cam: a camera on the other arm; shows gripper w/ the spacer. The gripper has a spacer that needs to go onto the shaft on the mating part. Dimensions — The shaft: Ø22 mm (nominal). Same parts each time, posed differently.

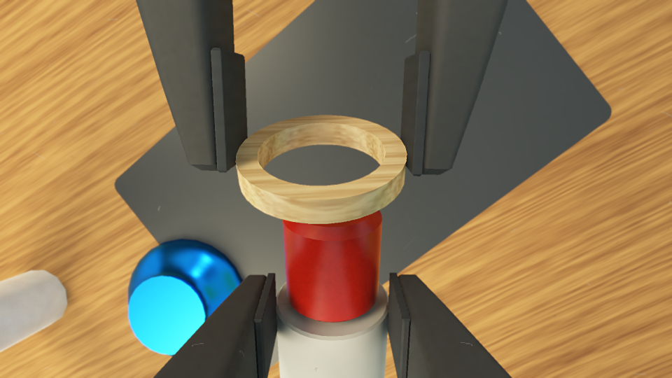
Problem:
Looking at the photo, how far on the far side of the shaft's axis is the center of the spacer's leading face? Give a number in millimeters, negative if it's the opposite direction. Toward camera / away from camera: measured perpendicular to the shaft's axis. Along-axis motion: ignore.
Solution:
-11.6
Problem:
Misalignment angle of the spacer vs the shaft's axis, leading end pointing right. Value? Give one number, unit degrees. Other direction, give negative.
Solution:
1
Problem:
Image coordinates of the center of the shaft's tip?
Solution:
(332, 207)
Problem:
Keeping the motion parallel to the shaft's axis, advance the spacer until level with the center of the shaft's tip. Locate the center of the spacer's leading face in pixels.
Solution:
(323, 233)

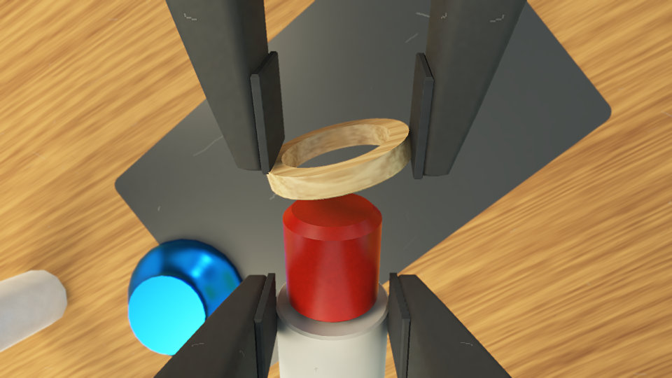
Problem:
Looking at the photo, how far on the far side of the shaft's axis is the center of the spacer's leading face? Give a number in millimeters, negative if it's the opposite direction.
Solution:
-1.9
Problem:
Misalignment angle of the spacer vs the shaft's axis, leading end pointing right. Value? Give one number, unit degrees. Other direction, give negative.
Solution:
14
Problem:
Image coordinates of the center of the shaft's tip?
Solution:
(332, 207)
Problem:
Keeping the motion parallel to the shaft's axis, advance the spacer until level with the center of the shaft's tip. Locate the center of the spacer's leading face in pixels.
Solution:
(340, 211)

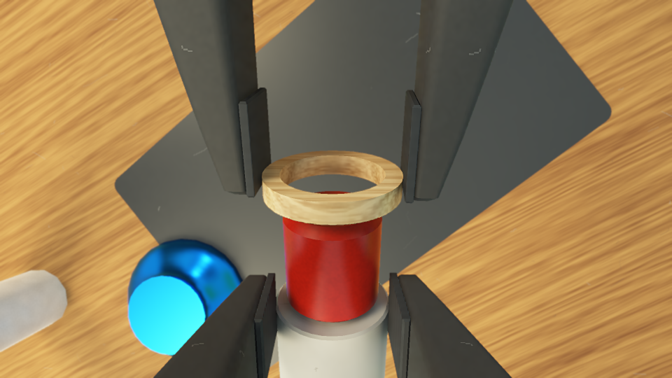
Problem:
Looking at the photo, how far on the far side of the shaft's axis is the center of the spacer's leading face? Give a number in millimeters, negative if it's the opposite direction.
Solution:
0.2
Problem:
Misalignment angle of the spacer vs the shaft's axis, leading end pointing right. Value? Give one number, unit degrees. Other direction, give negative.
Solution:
0
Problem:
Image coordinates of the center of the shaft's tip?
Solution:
(332, 207)
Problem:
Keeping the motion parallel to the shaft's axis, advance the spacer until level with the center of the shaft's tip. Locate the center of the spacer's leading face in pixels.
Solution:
(332, 207)

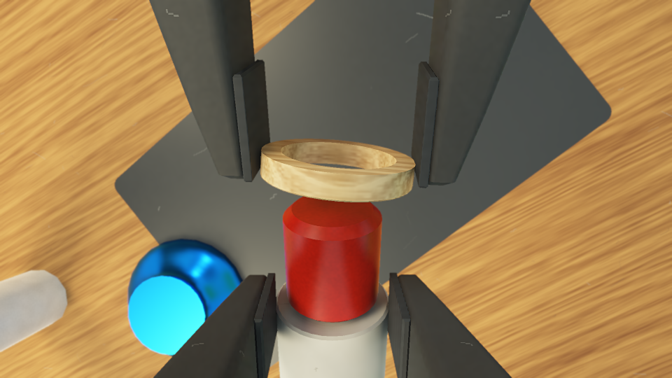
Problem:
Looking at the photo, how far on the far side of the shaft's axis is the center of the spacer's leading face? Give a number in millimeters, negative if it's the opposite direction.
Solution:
-5.9
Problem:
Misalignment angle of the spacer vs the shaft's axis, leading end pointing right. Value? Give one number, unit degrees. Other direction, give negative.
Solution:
-5
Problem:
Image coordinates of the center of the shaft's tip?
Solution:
(332, 207)
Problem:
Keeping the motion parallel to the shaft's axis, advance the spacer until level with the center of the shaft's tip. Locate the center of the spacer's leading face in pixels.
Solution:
(336, 220)

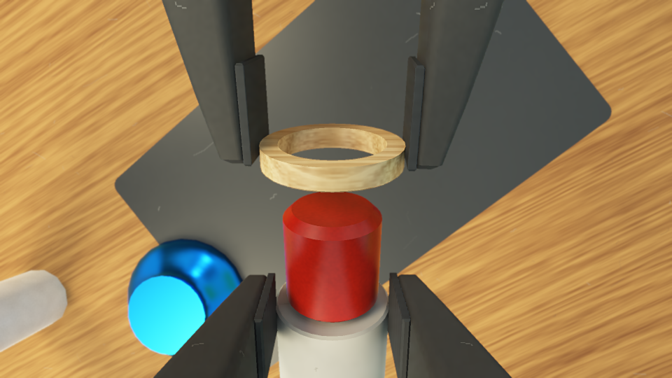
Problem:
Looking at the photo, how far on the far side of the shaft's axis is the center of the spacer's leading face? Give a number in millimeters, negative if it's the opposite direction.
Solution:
0.0
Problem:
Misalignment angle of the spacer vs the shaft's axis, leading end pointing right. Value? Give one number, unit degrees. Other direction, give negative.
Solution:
0
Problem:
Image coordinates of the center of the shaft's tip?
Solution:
(332, 207)
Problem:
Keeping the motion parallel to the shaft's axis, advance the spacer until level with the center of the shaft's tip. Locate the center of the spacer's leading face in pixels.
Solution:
(332, 207)

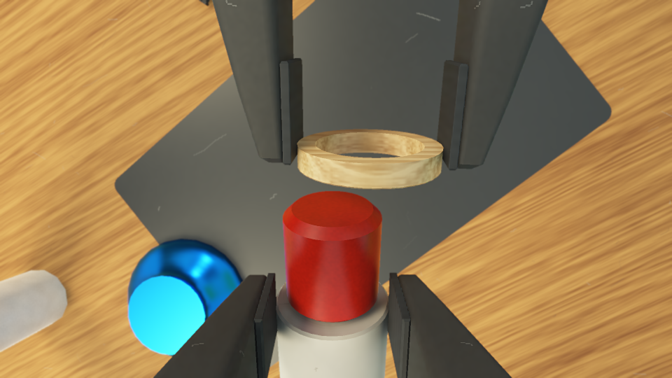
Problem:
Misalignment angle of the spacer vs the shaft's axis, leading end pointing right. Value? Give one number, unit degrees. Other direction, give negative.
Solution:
0
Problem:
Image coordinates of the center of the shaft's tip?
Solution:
(332, 207)
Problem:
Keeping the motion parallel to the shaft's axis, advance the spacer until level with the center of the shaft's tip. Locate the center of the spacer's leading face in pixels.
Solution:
(367, 207)

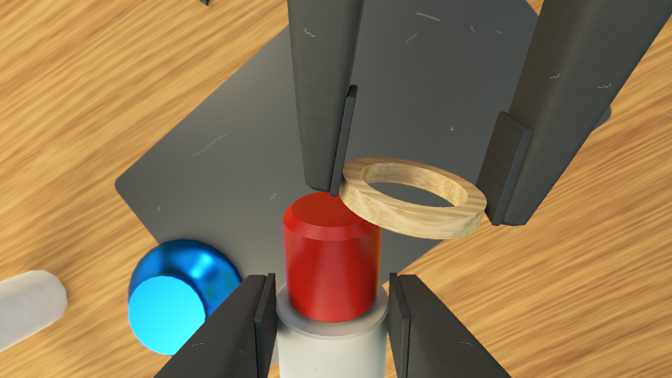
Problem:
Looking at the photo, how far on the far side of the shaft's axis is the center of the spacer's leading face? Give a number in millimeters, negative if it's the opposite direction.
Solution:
-1.6
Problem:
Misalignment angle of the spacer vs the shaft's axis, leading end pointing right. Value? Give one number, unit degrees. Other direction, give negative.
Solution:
-9
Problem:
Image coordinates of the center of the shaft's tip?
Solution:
(332, 207)
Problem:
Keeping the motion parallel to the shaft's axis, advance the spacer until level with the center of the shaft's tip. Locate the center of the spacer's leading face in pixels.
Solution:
(407, 214)

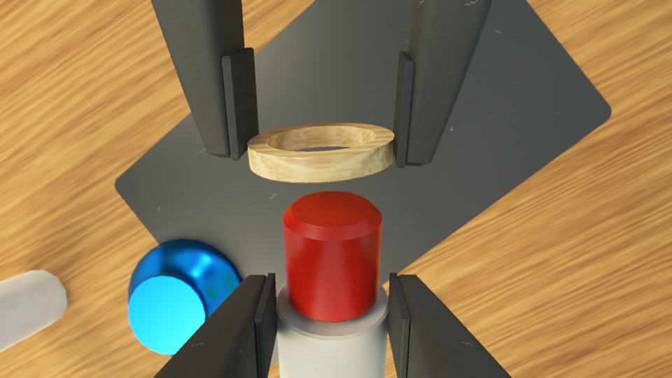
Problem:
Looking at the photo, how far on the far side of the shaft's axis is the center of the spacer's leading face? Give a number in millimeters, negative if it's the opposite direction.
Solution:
-0.4
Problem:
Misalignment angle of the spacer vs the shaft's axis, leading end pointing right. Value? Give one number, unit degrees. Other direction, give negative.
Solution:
3
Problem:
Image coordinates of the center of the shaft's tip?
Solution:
(332, 207)
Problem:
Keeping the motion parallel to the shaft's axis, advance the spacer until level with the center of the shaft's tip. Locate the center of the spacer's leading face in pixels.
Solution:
(322, 208)
